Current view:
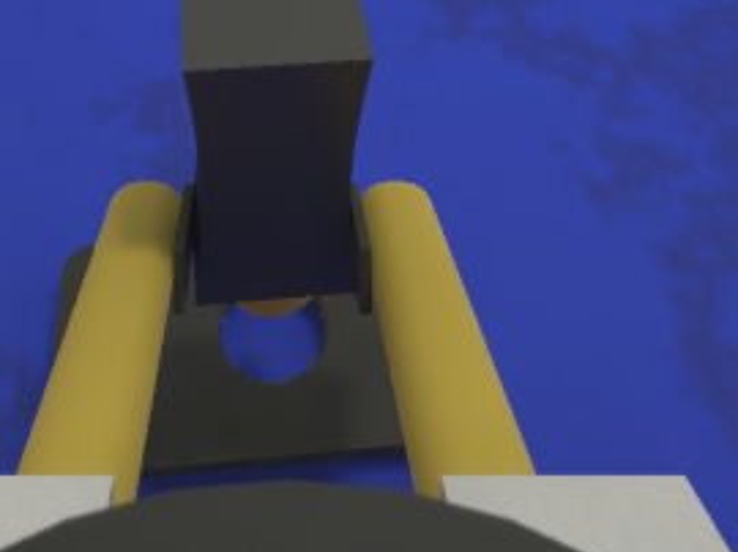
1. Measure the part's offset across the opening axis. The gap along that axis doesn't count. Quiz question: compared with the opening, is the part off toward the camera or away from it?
Toward it
